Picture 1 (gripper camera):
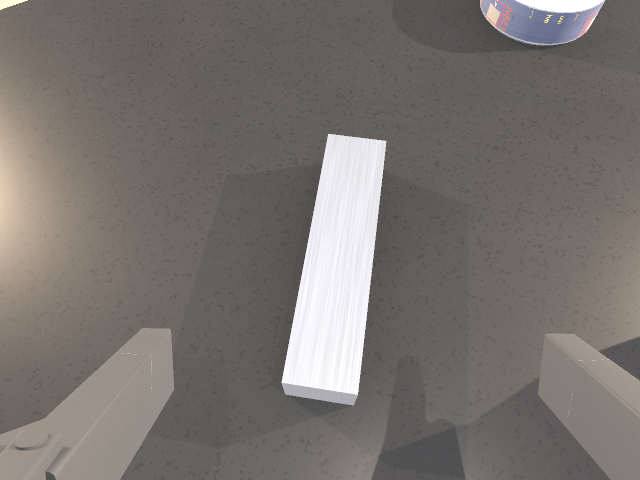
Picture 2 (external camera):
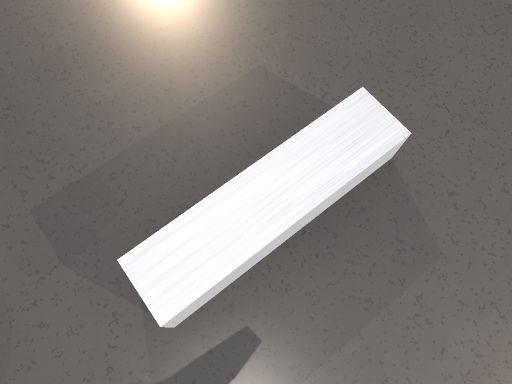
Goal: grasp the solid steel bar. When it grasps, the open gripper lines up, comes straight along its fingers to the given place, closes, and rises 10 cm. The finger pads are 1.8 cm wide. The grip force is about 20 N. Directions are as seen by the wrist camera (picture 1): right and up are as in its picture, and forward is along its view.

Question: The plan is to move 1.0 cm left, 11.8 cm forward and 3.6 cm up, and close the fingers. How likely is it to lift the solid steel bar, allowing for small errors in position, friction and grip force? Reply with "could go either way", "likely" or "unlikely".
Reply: could go either way

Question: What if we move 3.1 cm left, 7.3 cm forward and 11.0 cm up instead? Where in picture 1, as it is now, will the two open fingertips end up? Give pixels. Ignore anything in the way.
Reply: [152, 55] and [387, 58]

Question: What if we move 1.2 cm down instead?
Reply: [173, 403] and [541, 408]

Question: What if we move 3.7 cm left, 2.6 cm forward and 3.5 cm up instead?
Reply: [83, 231] and [389, 235]
